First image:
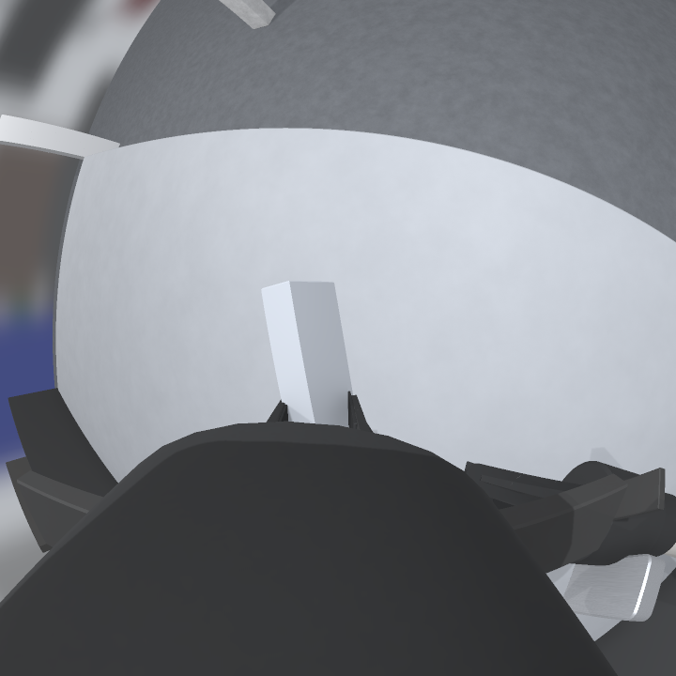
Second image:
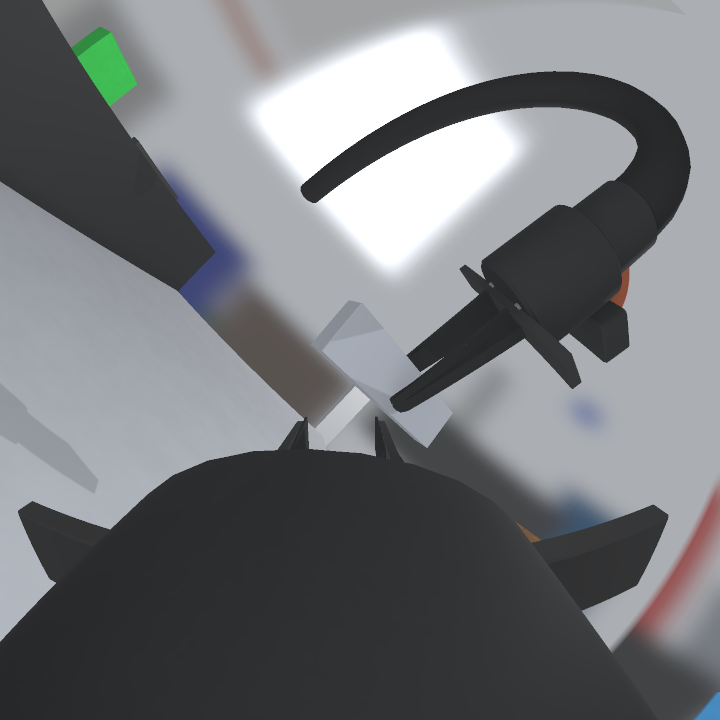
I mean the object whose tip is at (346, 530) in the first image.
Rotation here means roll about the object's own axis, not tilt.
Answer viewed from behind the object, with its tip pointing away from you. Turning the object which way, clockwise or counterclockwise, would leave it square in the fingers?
Counterclockwise
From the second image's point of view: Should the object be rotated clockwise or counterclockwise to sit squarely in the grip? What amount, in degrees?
30.0° clockwise
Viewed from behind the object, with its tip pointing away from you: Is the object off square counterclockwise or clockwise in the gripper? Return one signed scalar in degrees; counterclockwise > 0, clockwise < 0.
-30.0
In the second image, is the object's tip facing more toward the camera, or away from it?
Toward
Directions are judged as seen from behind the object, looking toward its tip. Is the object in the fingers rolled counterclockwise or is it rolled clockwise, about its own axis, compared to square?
Clockwise
